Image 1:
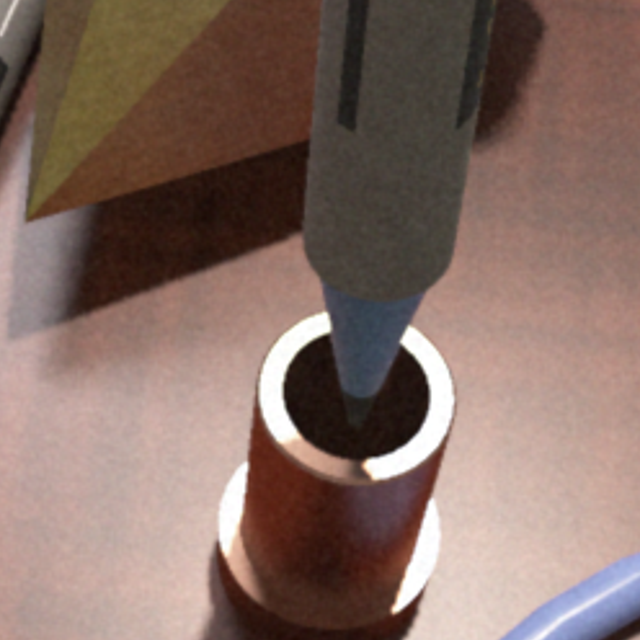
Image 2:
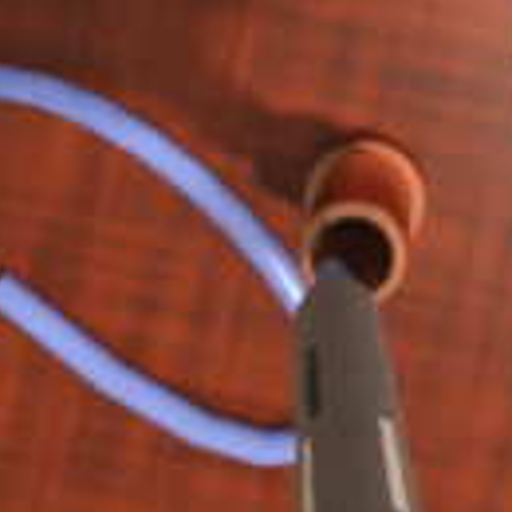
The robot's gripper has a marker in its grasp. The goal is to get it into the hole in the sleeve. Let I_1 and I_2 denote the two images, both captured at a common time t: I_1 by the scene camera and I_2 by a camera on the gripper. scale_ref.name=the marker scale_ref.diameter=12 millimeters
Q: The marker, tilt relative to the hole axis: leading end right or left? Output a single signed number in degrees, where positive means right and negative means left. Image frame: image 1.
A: 3
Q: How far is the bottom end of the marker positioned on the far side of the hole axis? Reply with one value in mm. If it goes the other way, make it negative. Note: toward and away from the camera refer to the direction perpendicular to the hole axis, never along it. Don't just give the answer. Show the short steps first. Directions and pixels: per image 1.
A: Image 1: leading end at (355, 421), hole at (356, 393)
Image 2: leading end at (329, 256), hole at (352, 257)
Let g be the gap along the axis, d the offset away from image 1's camera, and s the offset to the right in image 1
s ≈ 0.4 mm
In image 1 it looks -2.5 mm out along the axis: 0.48 g + 0.88 d = -2.5
In image 2 it looks -3.6 mm across the axis (right is positive): 0.99 d - 0.12 s = -3.6
Solving: g = 1.4 mm, d = -3.6 mm
=> -3.6
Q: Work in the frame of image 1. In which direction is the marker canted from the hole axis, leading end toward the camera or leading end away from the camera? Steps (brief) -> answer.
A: If it were straight, the marker would be seen about 28° from end-on
It's seen about 35° from end-on
Its rear end leans 35 - 28 = 7° away from the camera, so its leading end points toward the camera
=> Toward
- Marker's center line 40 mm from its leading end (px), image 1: (394, 110)
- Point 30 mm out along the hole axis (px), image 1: (393, 212)
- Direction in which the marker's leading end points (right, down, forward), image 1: [0.01, 0.58, 0.82]
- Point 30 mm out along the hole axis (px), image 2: (335, 339)
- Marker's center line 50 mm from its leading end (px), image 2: (346, 411)
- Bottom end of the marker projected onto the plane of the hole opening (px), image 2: (330, 253)
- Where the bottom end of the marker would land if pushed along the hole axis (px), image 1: (354, 428)
